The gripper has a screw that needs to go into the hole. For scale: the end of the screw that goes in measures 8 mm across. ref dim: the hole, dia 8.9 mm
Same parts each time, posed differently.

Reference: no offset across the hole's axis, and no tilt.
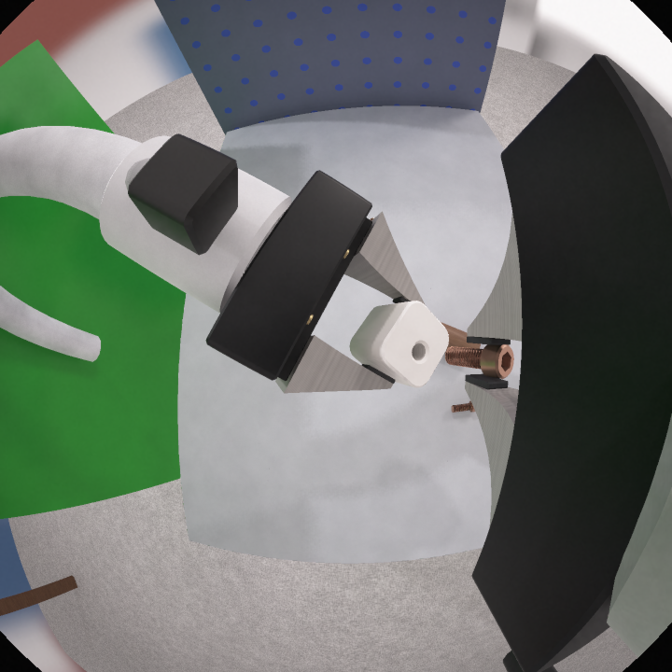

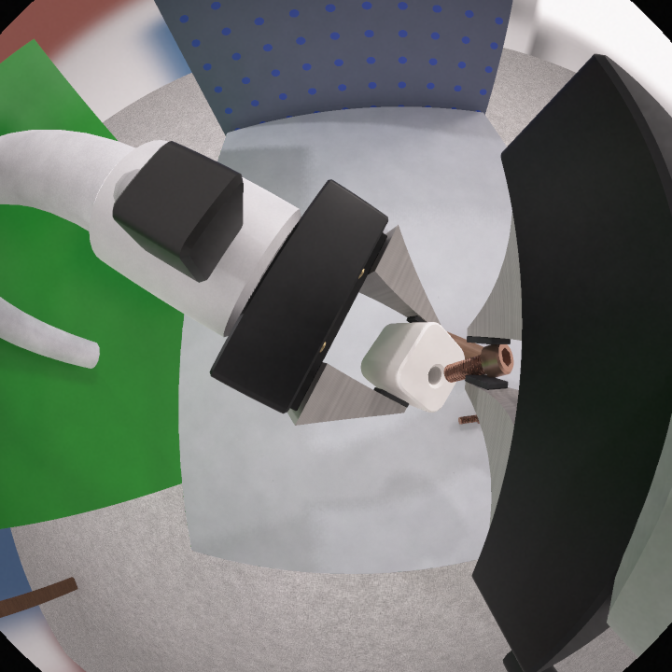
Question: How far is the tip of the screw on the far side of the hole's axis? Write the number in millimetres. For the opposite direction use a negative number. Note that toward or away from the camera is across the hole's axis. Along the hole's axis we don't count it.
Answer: -3.8
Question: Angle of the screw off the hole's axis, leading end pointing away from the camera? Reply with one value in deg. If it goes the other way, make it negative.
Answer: 0
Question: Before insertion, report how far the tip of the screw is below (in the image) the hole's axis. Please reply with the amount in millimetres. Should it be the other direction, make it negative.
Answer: -2.2

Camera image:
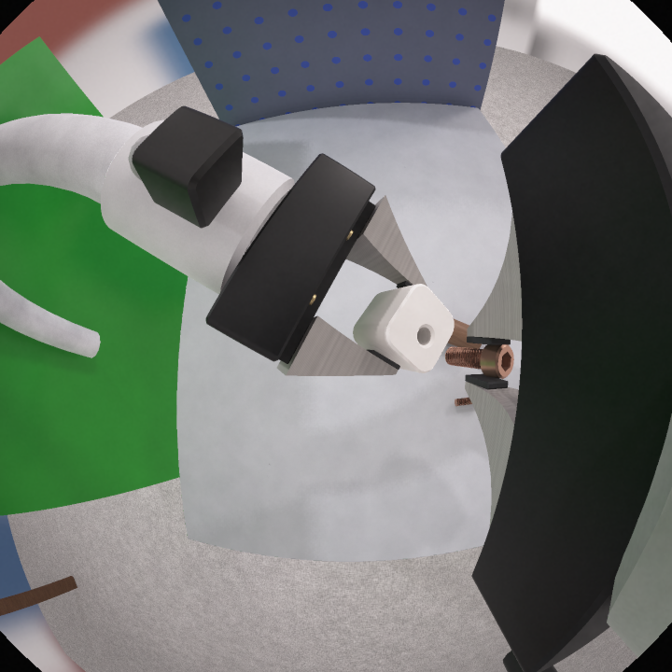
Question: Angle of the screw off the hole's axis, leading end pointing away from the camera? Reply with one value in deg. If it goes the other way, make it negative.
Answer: 0
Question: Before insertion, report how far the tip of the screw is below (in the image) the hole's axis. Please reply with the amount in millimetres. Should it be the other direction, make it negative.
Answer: 8.0
